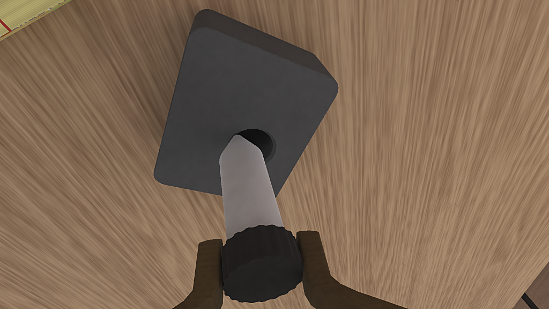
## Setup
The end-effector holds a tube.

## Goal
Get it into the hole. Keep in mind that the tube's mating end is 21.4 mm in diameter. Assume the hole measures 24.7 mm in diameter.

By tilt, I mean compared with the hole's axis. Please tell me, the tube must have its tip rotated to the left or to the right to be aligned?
To the right.
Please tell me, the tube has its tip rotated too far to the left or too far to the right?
Too far to the left.
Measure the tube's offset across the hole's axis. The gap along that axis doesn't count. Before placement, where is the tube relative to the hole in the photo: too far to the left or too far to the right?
It's too far to the left.
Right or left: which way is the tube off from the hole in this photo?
It's off to the left.
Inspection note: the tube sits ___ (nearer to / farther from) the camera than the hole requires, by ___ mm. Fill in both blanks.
Nearer to, 8.1 mm
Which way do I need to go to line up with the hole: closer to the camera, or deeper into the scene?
Deeper into the scene.
